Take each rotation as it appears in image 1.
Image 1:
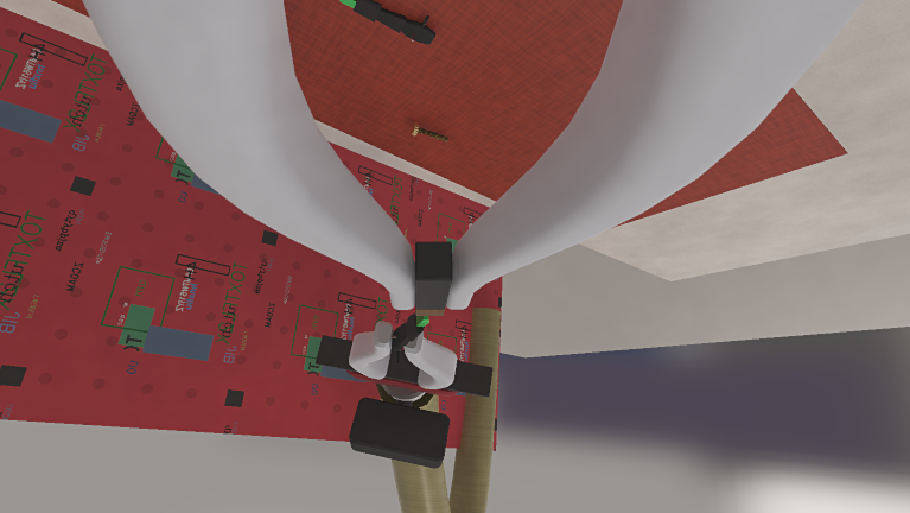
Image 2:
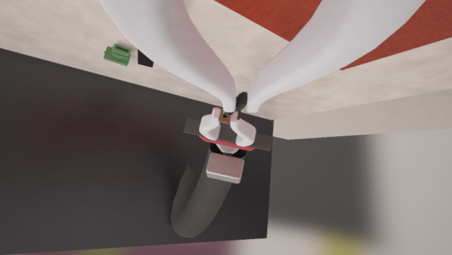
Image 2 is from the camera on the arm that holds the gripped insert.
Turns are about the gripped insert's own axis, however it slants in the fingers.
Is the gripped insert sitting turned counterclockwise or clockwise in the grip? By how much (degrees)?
9° counterclockwise
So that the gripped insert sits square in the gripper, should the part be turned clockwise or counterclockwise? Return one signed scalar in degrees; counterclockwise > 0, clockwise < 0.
-9
